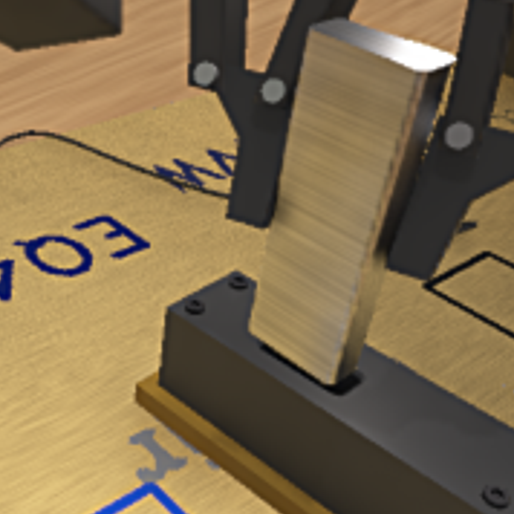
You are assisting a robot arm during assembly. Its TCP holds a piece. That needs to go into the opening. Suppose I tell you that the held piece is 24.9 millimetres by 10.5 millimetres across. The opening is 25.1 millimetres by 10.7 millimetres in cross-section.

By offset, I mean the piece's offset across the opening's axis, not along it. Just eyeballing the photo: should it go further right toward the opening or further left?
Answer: It should go further right.

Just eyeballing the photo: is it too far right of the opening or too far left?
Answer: It's too far left.

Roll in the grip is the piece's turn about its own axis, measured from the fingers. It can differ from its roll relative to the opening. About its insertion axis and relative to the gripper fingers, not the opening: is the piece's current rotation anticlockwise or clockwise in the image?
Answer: clockwise

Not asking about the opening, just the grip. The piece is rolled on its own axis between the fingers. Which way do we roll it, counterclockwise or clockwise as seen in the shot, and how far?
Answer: Counterclockwise, 19°

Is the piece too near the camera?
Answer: Yes

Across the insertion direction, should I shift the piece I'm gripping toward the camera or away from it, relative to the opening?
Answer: I should shift it away from the camera.
